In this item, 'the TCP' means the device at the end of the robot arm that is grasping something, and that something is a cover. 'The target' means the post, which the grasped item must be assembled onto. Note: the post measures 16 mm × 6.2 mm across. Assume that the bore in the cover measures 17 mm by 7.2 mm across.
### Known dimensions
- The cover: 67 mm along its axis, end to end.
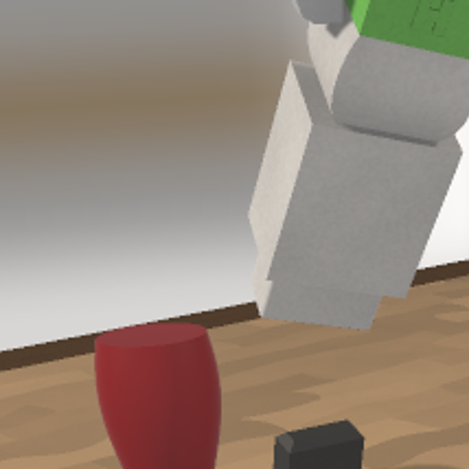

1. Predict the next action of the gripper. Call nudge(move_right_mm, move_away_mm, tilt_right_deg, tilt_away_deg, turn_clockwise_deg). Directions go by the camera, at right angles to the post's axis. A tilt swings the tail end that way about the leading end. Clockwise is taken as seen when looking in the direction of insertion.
nudge(3.6, -2.2, -12, 8, -14)
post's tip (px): [320, 430]
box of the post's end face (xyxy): [286, 419, 354, 440]
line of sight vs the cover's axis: 56°
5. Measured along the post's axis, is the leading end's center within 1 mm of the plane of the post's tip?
no
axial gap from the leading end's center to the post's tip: 24 mm
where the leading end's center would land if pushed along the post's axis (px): [301, 422]
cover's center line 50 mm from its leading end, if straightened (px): [332, 2]
